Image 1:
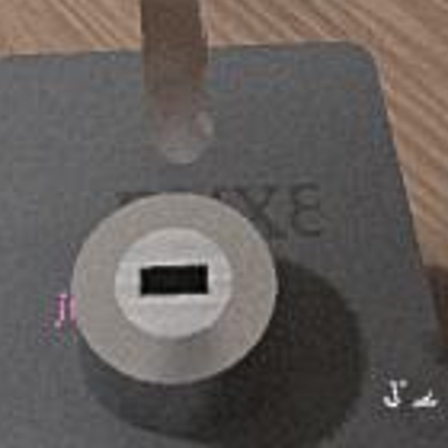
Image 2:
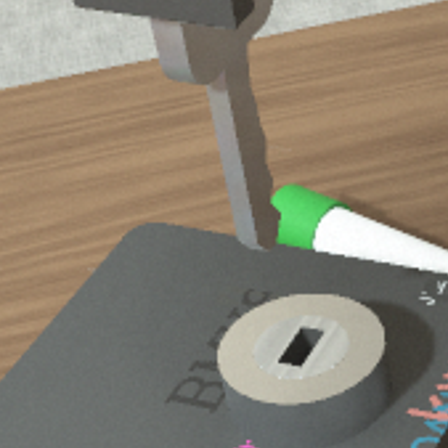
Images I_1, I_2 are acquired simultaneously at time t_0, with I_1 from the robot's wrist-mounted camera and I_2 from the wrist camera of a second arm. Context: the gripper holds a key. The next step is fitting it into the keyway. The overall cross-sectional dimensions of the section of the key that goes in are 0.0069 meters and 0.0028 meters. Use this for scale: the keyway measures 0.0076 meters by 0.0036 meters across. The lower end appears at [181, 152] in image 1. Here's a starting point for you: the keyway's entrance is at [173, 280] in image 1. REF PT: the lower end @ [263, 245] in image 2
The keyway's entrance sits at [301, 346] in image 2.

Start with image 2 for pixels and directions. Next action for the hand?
Move the key 2.4 mm to the right and 3.1 mm nearer to the camera. Then guide it straight in.
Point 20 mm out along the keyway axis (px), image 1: [167, 150]
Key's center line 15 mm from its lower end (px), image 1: [177, 46]
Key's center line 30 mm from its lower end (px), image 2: [224, 43]
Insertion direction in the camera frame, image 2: [0.04, 0.77, 0.64]
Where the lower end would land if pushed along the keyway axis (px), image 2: [281, 335]
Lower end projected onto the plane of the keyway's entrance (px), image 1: [185, 249]
